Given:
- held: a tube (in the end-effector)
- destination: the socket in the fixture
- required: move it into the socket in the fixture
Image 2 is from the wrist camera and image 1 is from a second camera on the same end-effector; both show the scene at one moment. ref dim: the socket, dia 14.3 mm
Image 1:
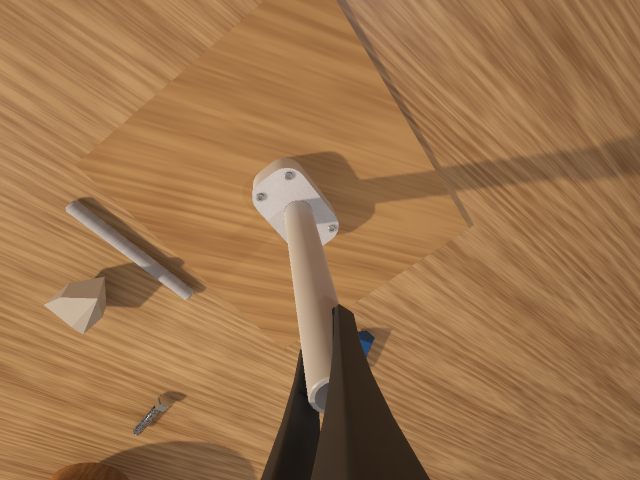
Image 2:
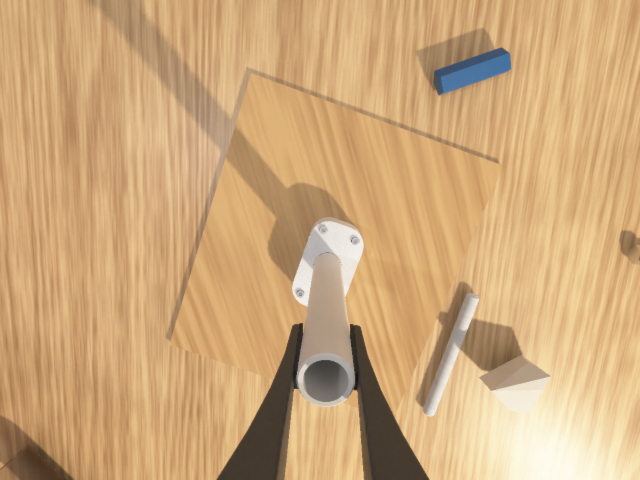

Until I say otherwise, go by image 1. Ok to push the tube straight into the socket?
Yes. It's lined up and straight, so guide it straight in.
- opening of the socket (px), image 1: (298,213)
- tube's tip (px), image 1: (298,213)
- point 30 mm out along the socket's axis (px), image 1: (304,242)
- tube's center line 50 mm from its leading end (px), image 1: (309,267)
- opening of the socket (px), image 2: (327,266)
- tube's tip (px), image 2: (327,266)
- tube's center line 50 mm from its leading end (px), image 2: (326,298)
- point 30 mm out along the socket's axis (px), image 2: (327,283)
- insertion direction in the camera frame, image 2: [0.02, -0.18, 0.98]
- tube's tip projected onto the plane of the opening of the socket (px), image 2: (327,266)
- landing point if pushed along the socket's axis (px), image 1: (298,213)
